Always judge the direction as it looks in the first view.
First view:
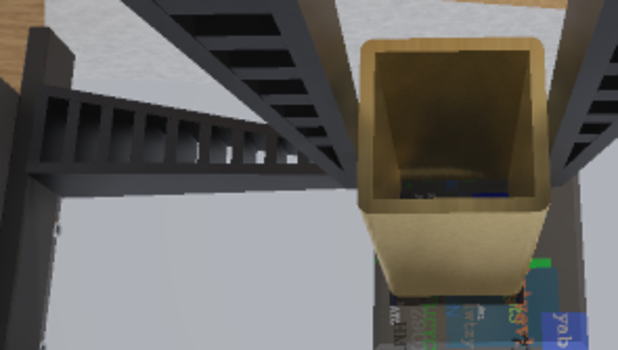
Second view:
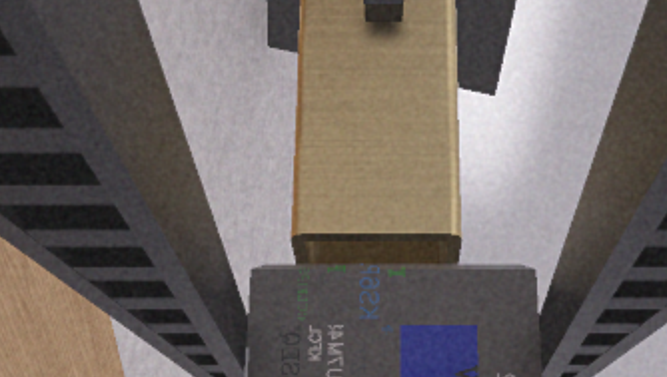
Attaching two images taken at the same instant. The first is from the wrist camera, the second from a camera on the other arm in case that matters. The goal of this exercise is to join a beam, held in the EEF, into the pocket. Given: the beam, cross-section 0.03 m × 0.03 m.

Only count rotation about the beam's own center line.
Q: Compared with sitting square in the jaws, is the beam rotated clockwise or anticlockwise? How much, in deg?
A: 0°

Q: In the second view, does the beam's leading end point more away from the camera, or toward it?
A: toward
